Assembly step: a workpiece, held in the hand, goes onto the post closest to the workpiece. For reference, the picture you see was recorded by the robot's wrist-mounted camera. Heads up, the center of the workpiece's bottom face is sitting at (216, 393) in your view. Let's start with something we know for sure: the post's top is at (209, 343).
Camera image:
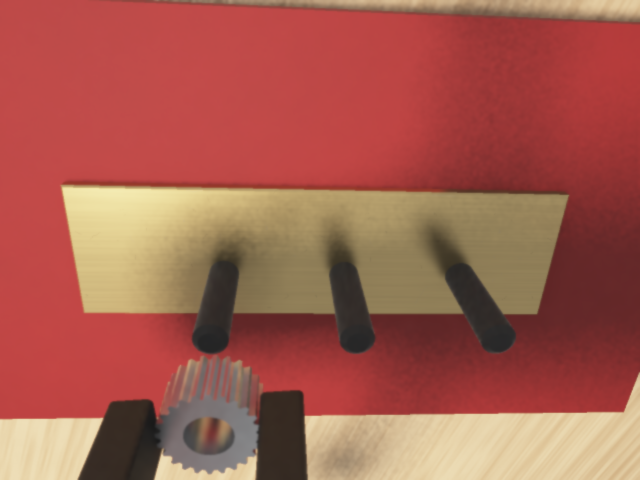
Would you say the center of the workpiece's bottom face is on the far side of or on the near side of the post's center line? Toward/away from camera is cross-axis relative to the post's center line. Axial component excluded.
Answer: Far side
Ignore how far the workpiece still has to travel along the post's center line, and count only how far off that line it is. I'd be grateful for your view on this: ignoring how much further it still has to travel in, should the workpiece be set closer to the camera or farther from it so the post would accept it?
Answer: closer
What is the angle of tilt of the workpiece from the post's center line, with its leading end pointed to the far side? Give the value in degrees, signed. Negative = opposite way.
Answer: 0
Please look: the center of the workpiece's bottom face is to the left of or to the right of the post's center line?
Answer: Right
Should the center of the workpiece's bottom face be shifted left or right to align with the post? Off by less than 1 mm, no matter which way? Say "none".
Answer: Left
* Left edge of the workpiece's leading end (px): (172, 387)
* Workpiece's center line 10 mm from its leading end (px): (211, 418)
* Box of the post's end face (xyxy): [197, 333, 221, 353]
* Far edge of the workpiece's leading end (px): (209, 425)
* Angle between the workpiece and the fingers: 0°
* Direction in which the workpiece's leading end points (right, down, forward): [-0.06, -0.44, 0.90]
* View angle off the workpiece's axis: 42°
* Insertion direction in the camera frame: [-0.06, -0.44, 0.90]
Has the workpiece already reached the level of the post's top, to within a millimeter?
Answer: No
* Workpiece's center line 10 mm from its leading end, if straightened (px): (211, 418)
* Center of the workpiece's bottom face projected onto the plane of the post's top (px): (220, 369)
